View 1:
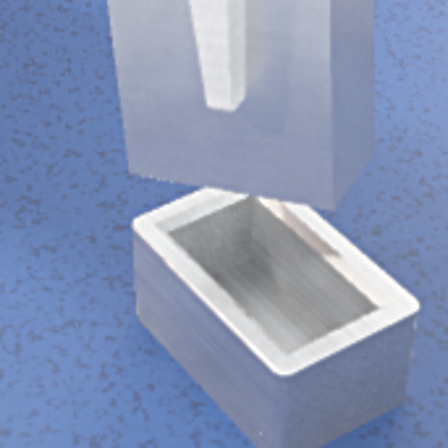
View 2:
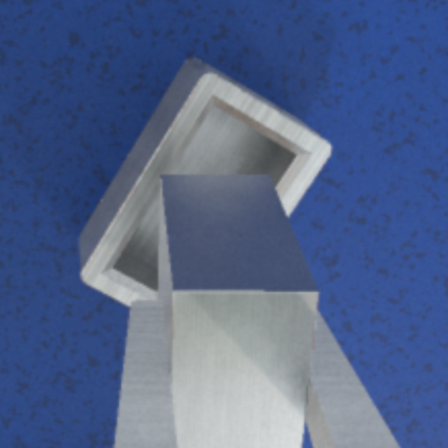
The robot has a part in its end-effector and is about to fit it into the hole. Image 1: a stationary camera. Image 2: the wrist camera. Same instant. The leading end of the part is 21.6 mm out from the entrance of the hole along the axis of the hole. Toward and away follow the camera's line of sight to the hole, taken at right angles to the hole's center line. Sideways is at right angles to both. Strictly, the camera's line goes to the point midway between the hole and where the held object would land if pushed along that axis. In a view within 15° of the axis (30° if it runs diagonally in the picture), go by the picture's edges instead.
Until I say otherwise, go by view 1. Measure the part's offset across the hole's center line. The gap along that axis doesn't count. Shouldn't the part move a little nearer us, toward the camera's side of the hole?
Yes
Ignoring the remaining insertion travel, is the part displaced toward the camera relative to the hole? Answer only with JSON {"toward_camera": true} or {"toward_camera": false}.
{"toward_camera": false}
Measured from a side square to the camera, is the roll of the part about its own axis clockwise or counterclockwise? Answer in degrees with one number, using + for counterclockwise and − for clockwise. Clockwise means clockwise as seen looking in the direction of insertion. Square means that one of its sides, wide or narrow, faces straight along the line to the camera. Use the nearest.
-26
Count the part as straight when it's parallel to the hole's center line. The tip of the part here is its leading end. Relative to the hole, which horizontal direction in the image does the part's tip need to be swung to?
Left
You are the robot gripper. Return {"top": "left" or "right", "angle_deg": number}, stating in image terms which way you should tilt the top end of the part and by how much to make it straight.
{"top": "right", "angle_deg": 4}
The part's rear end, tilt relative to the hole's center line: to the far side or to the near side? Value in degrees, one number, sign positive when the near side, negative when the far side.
-6
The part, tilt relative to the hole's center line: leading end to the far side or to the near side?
Near side
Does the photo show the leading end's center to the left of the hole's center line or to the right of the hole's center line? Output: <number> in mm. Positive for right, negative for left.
-4.4
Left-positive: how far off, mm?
4.4 mm
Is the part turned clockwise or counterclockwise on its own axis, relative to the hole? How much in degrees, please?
Counterclockwise, 31°
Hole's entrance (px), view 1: (269, 261)
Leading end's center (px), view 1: (250, 163)
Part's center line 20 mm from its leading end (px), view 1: (244, 70)
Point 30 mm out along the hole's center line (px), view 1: (274, 140)
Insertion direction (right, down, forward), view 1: [0.06, 0.68, 0.73]
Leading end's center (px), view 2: (209, 271)
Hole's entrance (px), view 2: (204, 215)
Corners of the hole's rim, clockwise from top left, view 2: (214, 106), (299, 156), (194, 315), (112, 271)
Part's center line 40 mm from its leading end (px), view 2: (231, 380)
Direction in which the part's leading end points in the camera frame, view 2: [0.03, -0.43, 0.90]
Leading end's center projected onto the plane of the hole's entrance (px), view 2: (195, 238)
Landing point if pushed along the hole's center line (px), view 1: (248, 248)
